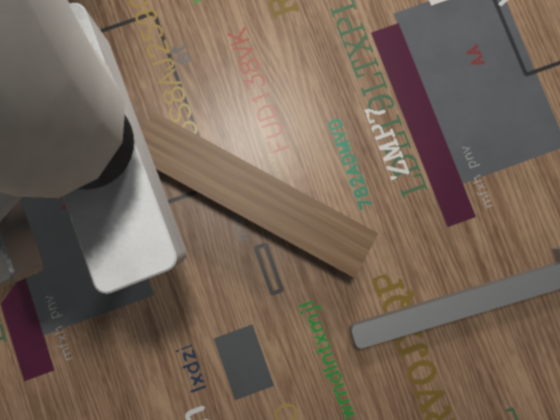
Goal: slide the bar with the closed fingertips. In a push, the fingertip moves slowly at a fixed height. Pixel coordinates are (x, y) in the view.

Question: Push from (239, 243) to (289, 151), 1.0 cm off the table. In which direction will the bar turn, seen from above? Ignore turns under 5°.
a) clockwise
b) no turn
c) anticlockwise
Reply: c
